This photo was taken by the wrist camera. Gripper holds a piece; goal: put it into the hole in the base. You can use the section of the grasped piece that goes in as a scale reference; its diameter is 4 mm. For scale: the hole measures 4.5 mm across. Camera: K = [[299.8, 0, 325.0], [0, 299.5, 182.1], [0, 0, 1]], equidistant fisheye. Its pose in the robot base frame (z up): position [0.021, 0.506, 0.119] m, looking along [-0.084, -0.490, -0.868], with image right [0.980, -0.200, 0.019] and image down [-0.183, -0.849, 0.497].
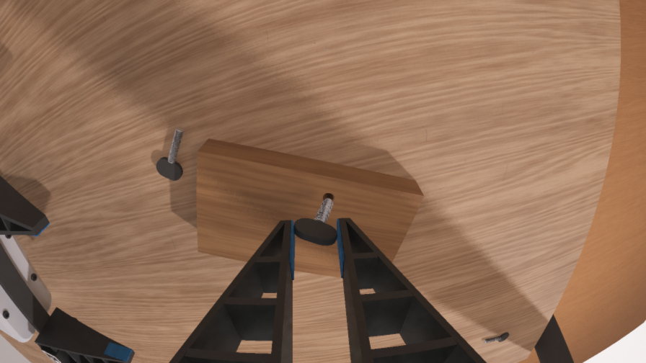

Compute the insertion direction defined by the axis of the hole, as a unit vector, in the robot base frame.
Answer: [0.00, 0.00, -1.00]
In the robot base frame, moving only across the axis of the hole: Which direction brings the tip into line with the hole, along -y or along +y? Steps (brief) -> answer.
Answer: Move right ≈ 0.1 mm, along [0.99, -0.16, 0.00]
Move to the far side ≈ 5.1 mm, along [-0.16, -0.99, 0.00]
y: 0.1 × -0.16 + 5.1 × -0.99 = -5.1 mm
=> -y
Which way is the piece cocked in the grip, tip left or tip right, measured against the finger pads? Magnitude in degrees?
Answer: right, 14 degrees
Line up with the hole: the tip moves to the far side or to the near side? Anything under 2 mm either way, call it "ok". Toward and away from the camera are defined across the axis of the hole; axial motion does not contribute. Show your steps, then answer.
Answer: Tip at (328, 202), hole at (328, 198)
Gap along the axis ≈ 11.2 mm
Pushed straight in, it lands at (327, 187)
Its miss has a component of 10.5 px to the near side
Scale that way ≈ 2.06 px/mm
Offset = 10.5 / 2.06 = 5.1 mm
=> far side
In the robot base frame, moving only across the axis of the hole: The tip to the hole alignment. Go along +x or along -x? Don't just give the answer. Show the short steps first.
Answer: Move right ≈ 0.1 mm, along [0.99, -0.16, 0.00]
Move to the far side ≈ 5.1 mm, along [-0.16, -0.99, 0.00]
x: 0.1 × 0.99 + 5.1 × -0.16 = -0.7 mm
=> -x
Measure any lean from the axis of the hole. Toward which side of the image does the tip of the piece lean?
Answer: Right
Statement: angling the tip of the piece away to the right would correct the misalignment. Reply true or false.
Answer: false
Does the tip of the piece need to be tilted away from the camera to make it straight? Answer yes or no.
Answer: no
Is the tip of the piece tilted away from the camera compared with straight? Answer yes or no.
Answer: yes
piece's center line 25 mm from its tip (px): (313, 235)
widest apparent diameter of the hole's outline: 11 px
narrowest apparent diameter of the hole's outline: 9 px
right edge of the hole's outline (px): (333, 197)
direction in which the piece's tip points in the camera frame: [0.19, -0.34, 0.92]
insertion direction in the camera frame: [-0.02, -0.50, 0.87]
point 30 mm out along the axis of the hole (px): (330, 246)
